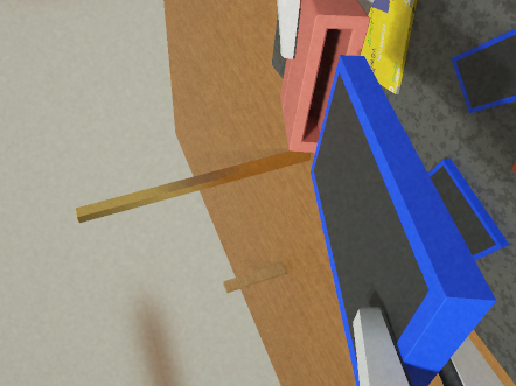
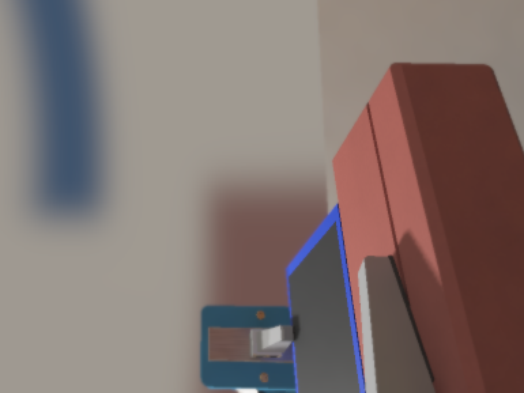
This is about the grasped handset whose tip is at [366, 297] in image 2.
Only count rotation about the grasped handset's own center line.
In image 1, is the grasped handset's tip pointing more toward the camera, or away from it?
away
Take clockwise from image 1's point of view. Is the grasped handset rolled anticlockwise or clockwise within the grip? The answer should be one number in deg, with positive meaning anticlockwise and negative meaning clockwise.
0
